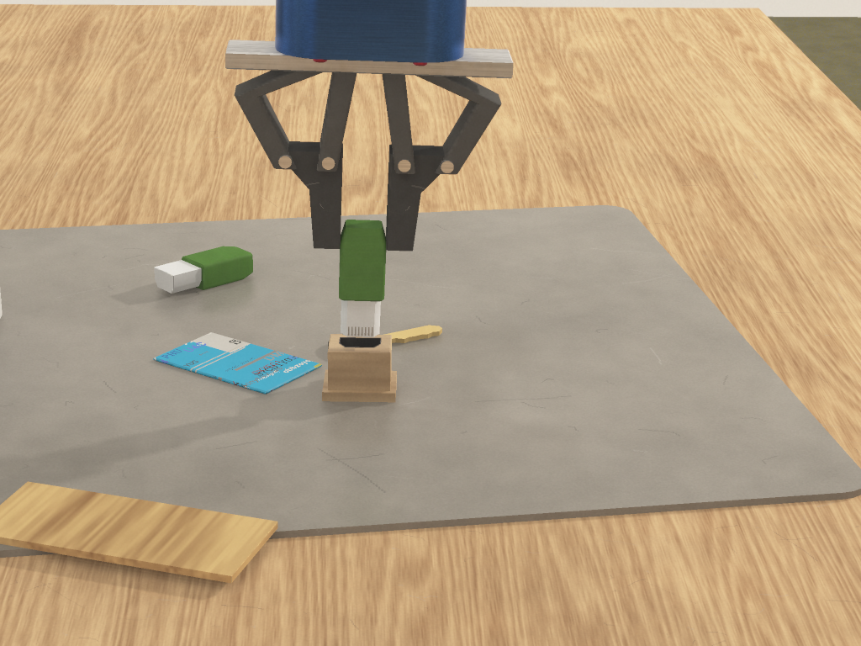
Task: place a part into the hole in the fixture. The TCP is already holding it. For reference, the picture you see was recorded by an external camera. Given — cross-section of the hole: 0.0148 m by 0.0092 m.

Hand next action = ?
Roll the part 3° clockwise, as seen from its rear end. Shift the part 3.9 mm away from the camera. Then slide it straight in.
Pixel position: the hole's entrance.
[360, 342]
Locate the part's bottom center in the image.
[360, 332]
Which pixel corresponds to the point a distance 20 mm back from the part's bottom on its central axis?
[361, 281]
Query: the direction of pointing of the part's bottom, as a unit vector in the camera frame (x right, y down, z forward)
[-0.05, 0.93, 0.36]
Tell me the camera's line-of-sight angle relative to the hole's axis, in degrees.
68
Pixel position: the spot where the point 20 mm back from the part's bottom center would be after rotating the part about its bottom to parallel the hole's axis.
[360, 281]
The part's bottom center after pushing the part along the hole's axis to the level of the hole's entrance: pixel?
[360, 346]
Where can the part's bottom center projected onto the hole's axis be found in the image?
[360, 329]
